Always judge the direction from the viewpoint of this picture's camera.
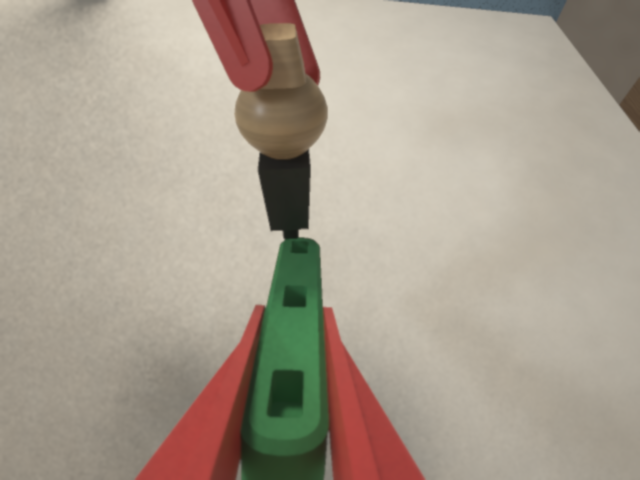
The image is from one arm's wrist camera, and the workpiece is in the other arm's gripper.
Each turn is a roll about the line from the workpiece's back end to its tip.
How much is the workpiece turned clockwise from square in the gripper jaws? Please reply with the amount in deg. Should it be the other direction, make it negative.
-25.4
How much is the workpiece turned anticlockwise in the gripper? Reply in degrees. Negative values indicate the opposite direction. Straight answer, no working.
25.4
